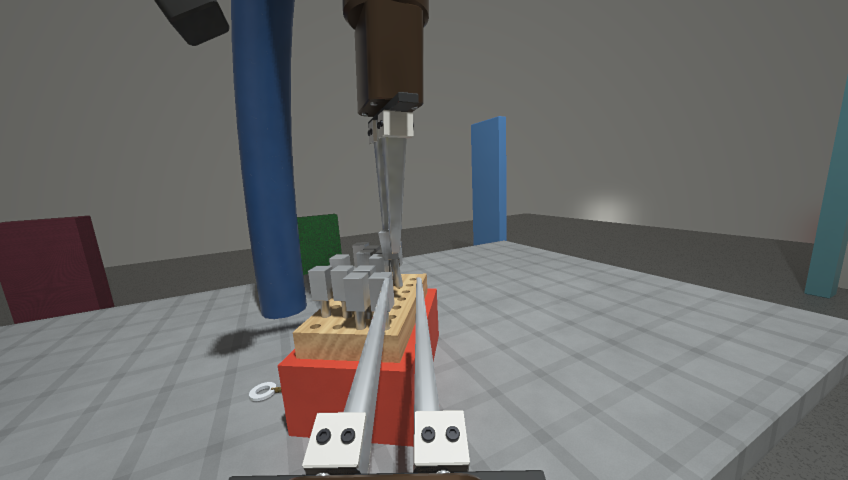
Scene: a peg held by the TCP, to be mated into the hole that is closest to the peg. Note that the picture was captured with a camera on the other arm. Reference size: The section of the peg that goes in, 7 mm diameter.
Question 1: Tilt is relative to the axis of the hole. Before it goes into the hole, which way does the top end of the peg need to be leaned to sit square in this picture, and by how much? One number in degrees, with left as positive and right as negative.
-7°
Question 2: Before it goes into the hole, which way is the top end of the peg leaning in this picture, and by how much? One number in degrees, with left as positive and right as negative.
7°
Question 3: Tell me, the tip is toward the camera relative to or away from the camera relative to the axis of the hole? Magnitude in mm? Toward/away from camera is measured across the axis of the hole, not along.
Unclear from this view: somewhere between 1 mm toward and 10 mm away. I'd look again from closer, or from another side.
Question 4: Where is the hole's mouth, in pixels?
(401, 299)
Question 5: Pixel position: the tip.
(399, 288)
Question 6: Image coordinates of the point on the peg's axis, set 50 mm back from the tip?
(388, 232)
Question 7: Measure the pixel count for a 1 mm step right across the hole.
1.2
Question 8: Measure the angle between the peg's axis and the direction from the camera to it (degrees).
68 deg
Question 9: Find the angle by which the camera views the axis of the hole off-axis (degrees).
68 deg
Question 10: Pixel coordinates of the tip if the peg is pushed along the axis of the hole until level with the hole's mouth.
(400, 298)
